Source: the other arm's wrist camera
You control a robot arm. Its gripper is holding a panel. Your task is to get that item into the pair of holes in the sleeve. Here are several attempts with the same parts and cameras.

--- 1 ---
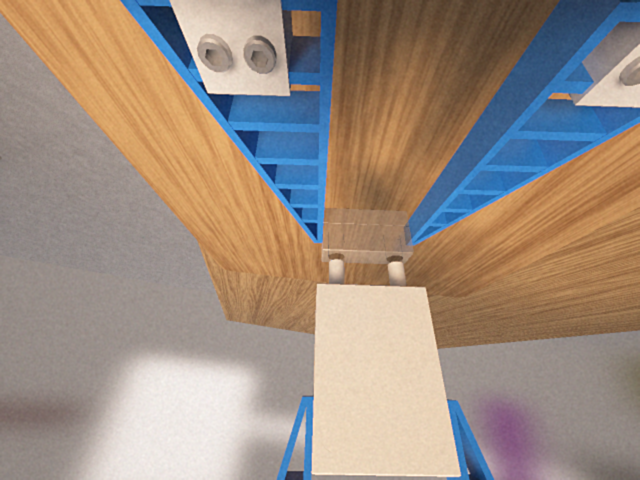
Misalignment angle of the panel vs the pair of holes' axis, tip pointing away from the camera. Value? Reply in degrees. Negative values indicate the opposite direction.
0
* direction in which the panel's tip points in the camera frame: [0.02, -0.87, 0.49]
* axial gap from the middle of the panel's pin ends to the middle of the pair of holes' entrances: 2.6 mm

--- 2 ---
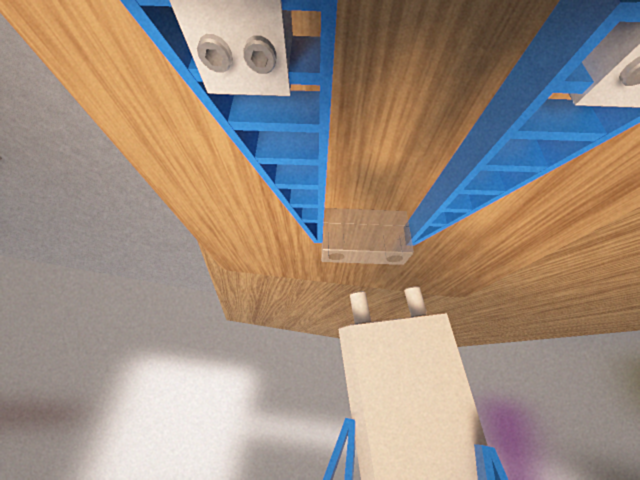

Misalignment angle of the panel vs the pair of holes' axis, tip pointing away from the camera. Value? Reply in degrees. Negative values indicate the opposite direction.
-9
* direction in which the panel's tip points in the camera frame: [-0.13, -0.92, 0.37]
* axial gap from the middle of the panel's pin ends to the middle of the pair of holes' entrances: 14.8 mm

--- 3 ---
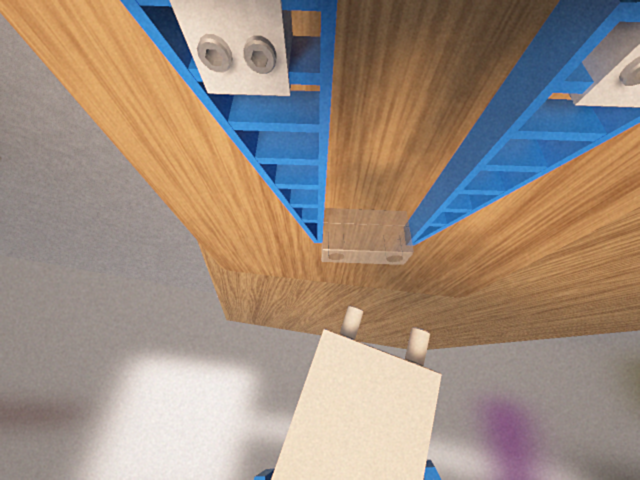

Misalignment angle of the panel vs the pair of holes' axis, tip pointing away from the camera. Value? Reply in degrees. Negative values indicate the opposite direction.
-3
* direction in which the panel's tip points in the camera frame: [0.35, -0.87, 0.34]
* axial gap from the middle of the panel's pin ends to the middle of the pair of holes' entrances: 28.0 mm

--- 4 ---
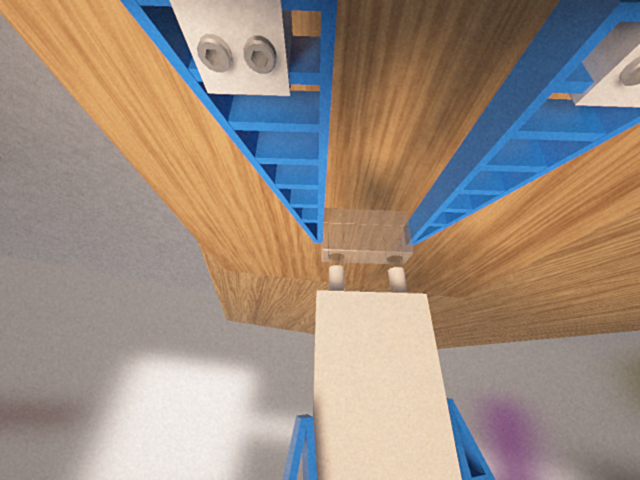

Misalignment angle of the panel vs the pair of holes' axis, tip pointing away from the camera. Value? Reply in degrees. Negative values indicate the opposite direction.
0
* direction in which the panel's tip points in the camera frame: [0.02, -0.87, 0.49]
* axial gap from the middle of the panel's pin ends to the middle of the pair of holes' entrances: 5.3 mm
